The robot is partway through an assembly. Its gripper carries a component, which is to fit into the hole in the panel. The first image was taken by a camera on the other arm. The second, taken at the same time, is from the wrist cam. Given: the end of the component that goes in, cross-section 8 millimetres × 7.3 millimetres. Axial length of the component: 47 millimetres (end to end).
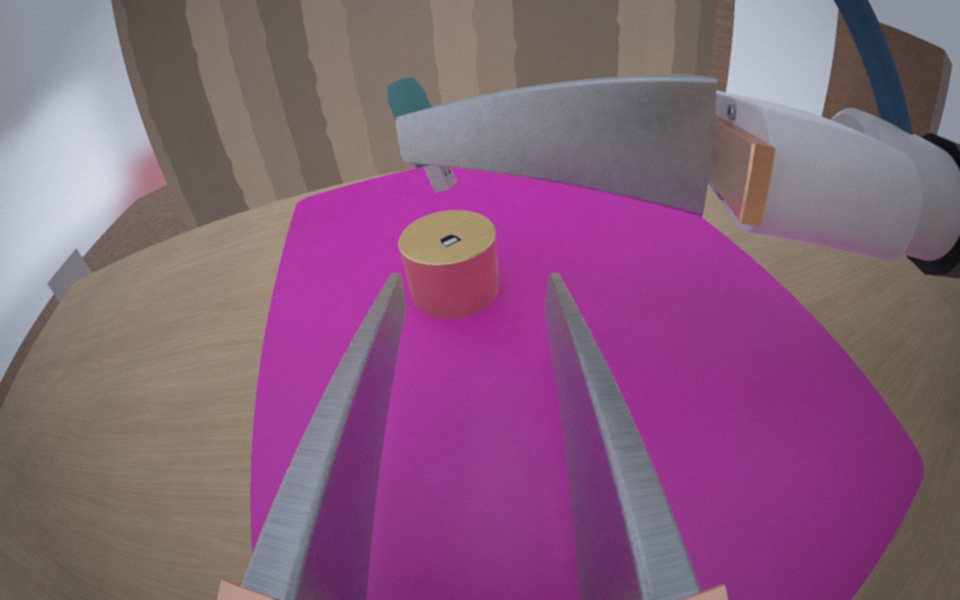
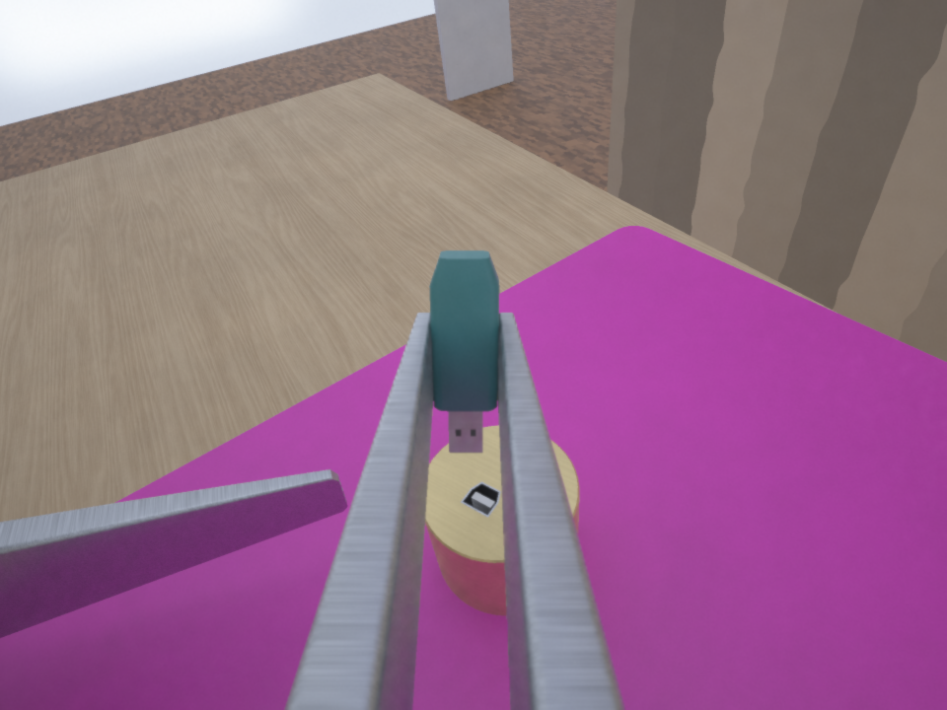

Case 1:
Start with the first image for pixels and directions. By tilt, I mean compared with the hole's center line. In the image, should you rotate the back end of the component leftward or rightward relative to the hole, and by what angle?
Rightward, 14.3°
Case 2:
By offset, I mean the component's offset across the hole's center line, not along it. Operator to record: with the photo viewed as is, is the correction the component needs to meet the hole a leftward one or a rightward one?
Leftward
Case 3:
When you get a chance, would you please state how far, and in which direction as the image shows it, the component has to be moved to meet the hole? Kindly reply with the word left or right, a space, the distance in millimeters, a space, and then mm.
left 1 mm
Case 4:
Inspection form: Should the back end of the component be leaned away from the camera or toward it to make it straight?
The back end should be leaned 14.5° toward the camera.
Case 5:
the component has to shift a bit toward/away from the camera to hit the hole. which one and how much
away, 2 mm
